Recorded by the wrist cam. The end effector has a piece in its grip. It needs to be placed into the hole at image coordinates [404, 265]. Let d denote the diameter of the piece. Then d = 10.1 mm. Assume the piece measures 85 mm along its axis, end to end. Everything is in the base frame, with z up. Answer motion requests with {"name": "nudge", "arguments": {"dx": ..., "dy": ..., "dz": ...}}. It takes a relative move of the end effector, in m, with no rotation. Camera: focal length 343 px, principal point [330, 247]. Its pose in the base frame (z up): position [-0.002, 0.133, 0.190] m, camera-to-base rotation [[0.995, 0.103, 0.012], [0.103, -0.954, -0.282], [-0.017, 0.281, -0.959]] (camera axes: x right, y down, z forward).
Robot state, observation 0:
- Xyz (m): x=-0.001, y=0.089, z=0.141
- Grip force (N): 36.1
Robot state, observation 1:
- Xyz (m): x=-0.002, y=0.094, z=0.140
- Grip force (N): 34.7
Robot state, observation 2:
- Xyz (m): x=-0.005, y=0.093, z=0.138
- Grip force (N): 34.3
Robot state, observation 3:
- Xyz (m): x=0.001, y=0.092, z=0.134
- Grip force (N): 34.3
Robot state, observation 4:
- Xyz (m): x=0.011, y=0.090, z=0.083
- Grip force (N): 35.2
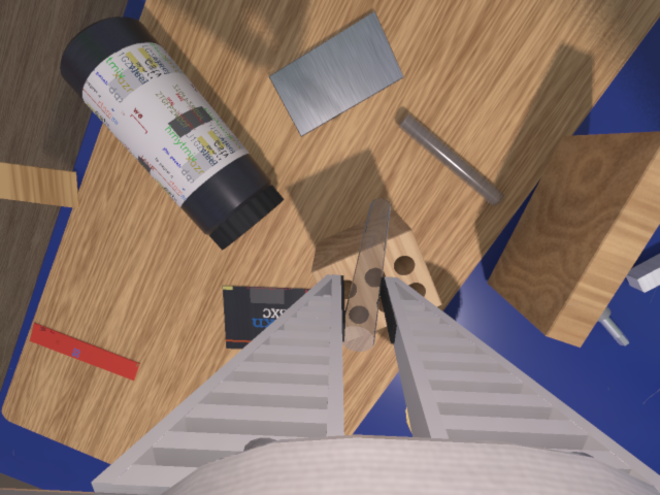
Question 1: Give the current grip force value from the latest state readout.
35.2 N
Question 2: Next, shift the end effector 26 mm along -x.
{"name": "nudge", "arguments": {"dx": -0.026, "dy": 0.000, "dz": 0.000}}
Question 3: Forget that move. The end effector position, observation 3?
x=0.001, y=0.092, z=0.134
